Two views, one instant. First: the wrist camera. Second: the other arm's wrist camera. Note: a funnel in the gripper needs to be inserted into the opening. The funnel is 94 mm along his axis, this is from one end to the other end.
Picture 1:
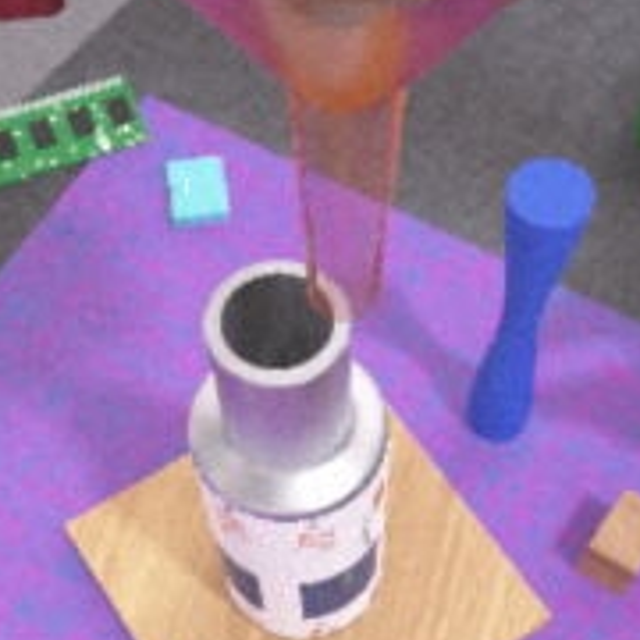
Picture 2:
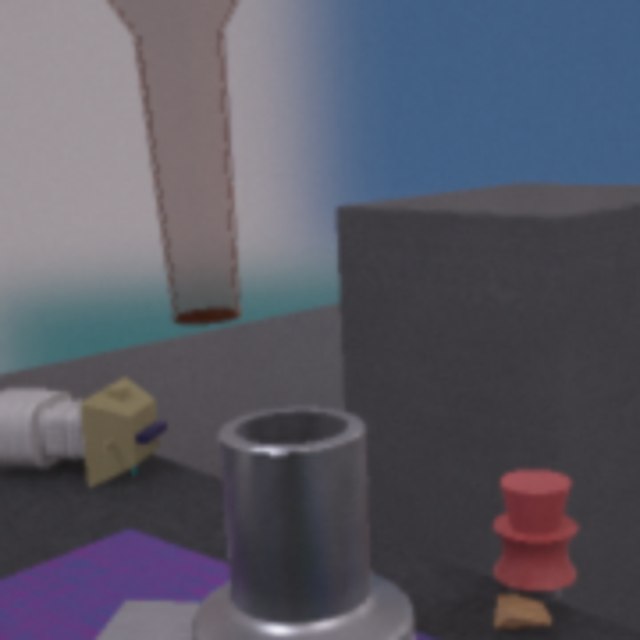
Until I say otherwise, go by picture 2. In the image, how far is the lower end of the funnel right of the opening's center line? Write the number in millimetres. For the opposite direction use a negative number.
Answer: -14
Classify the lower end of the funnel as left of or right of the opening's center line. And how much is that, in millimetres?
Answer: Left, 14 mm
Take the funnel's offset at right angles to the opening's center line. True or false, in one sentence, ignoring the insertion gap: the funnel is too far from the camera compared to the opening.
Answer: False, it is not too far from the camera.
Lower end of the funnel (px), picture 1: (344, 291)
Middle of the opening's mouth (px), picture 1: (277, 320)
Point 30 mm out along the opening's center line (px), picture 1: (265, 211)
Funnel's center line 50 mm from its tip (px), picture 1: (347, 44)
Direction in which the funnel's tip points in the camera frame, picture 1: [-0.01, 0.34, 0.94]
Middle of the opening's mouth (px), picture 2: (291, 427)
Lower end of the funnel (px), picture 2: (207, 318)
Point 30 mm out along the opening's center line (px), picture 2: (282, 269)
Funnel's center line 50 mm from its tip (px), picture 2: (176, 13)
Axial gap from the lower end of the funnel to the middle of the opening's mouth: 24 mm
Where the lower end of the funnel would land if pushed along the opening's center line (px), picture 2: (217, 447)
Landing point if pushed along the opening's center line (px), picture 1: (345, 370)
